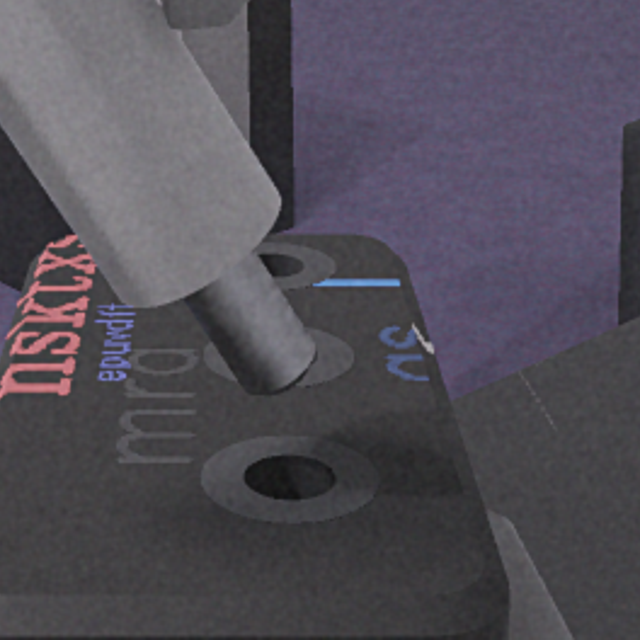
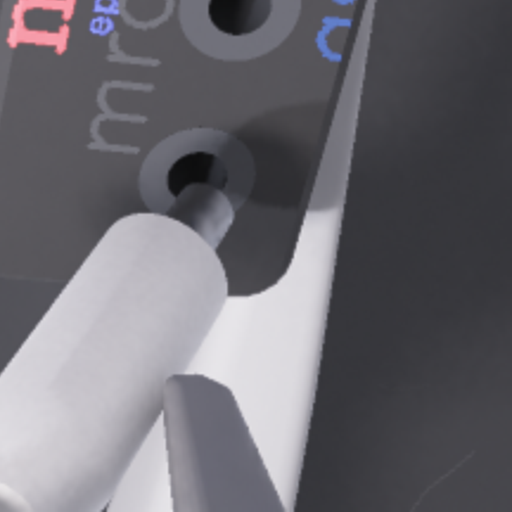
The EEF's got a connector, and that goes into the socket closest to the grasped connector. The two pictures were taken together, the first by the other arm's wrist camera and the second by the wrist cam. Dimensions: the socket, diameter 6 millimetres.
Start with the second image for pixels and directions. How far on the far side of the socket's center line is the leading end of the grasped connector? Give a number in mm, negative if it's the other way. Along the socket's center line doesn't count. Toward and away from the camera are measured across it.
-1.5
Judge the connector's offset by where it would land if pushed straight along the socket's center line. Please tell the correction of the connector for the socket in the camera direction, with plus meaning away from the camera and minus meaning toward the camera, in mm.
+1.5 mm
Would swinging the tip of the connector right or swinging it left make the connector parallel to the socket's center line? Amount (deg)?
left, 30 deg
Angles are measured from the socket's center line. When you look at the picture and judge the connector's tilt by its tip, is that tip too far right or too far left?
The tip is too far right.
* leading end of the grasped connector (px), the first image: (284, 375)
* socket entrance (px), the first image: (289, 477)
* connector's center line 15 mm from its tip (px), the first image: (165, 194)
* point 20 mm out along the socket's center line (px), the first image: (292, 182)
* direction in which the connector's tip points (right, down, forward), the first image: [0.51, 0.82, 0.27]
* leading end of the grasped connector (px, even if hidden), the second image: (208, 203)
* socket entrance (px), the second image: (197, 177)
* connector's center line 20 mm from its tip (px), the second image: (121, 335)
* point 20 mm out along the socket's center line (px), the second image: (236, 311)
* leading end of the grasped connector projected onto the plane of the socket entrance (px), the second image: (197, 164)
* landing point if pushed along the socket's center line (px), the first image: (284, 466)
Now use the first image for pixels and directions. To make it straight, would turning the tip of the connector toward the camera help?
Yes
